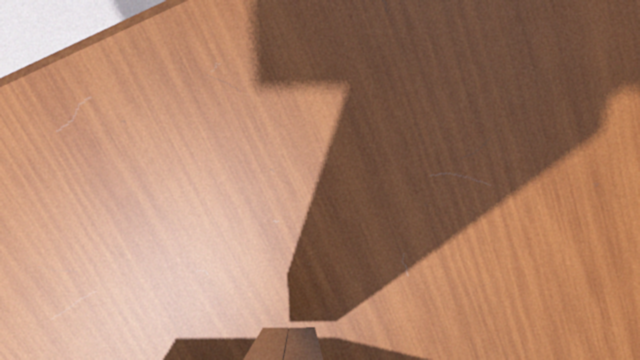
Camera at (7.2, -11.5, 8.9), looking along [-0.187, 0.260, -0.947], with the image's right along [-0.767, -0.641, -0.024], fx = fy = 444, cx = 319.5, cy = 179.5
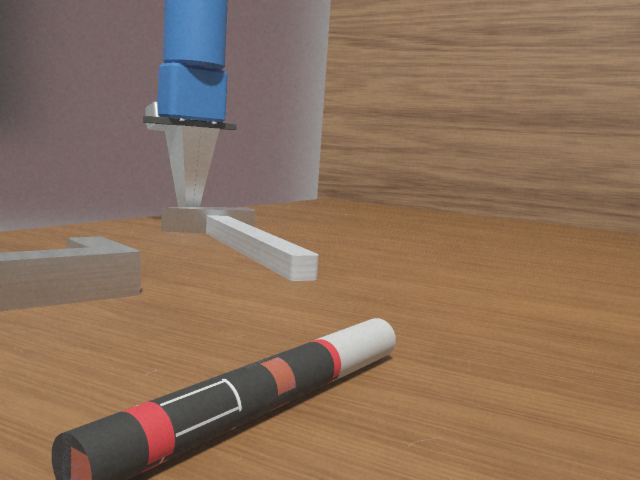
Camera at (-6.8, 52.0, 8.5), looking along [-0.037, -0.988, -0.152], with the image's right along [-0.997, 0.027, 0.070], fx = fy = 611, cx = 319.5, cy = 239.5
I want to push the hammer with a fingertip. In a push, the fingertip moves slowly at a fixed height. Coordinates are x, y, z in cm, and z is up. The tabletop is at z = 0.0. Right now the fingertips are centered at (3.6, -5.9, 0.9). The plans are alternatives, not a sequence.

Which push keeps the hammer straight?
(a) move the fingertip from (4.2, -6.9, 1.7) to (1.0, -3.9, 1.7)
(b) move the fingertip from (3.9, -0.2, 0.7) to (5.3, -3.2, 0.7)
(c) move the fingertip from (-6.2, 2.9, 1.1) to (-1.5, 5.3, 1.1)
(a)
